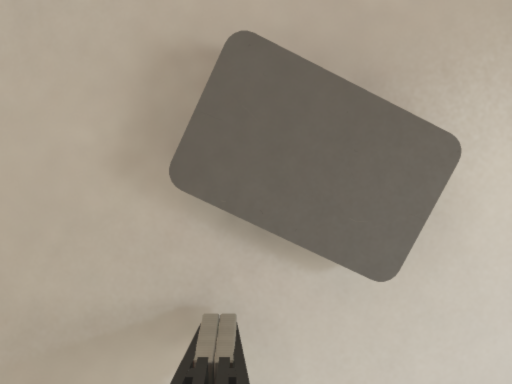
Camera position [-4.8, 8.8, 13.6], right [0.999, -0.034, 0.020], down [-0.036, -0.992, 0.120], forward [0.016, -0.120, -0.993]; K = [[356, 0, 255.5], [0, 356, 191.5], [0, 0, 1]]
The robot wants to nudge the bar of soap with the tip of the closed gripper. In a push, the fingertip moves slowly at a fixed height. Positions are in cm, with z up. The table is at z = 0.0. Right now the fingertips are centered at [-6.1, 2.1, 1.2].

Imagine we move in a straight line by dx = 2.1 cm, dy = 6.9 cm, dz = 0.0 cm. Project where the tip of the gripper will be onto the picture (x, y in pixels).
[270, 143]

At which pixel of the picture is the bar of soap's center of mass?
[309, 160]

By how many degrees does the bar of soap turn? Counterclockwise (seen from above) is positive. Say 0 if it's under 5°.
-31

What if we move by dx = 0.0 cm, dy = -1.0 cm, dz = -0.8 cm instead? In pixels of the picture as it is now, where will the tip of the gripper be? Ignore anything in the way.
[222, 347]

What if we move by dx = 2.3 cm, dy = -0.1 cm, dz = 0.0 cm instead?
[283, 334]
